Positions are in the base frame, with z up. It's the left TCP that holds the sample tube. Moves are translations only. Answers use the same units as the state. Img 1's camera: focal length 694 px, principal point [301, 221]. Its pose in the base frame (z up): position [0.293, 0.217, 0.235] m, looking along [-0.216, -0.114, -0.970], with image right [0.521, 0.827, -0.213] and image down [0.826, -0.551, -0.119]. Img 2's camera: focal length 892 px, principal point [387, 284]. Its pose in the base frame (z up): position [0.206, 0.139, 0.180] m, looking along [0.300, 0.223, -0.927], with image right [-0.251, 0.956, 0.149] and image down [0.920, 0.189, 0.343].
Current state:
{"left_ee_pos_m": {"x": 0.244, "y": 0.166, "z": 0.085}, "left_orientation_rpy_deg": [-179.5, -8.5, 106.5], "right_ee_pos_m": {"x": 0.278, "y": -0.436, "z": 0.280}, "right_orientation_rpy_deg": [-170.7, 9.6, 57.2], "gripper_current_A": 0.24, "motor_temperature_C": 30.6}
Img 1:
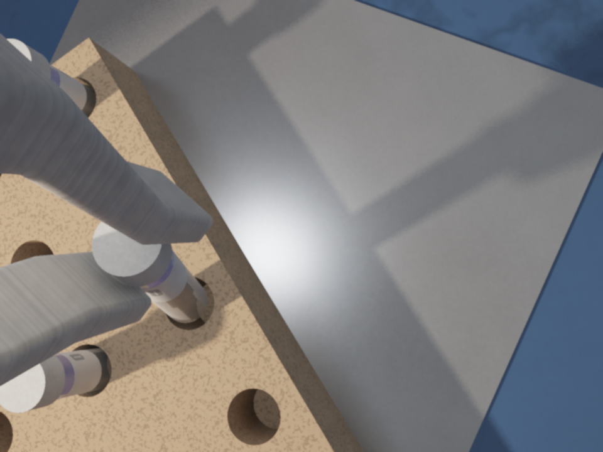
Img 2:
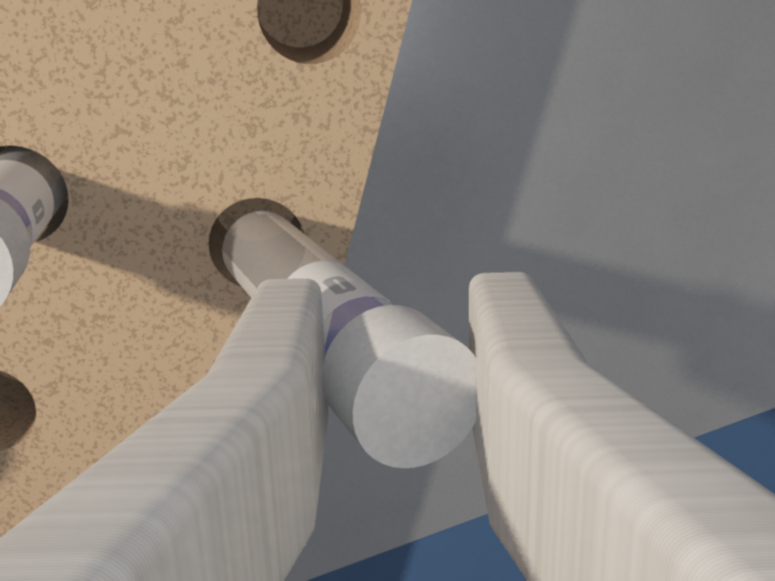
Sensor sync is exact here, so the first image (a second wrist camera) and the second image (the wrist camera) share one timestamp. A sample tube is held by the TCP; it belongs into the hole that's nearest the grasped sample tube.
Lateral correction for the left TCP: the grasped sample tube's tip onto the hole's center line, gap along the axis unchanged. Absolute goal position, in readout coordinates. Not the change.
{"x": 0.244, "y": 0.166, "z": 0.085}
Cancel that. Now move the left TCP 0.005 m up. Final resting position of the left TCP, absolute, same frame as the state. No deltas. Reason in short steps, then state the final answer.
Now at {"x": 0.244, "y": 0.166, "z": 0.085}
Move by {"x": 0.000, "y": 0.000, "z": 0.005}
x: 0.244 + 0.000 = 0.244
y: 0.166 + 0.000 = 0.166
z: 0.085 + 0.005 = 0.090
=> {"x": 0.244, "y": 0.166, "z": 0.090}
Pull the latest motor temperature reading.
30.6 C
